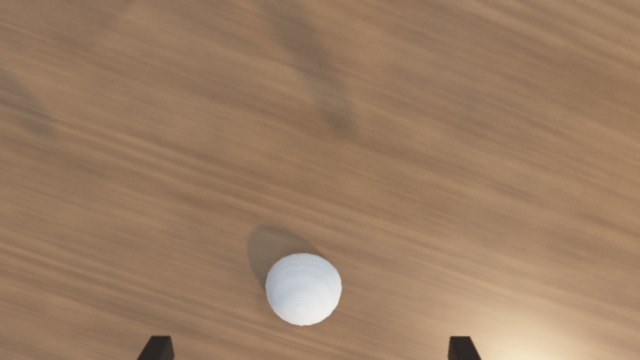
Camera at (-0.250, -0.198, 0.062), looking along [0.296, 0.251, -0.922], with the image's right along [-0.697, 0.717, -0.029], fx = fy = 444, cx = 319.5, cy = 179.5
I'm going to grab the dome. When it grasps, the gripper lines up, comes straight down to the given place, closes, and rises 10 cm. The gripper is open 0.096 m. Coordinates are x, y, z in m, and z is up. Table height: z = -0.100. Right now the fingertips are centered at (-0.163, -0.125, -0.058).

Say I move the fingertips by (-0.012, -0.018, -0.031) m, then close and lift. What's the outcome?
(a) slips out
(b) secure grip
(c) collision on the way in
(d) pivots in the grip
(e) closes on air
e

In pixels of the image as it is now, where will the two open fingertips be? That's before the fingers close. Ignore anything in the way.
(180, 248) and (424, 247)

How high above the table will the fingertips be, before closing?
0.011 m

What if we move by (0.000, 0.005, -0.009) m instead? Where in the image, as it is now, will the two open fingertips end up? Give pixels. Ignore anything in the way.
(192, 336) and (452, 337)
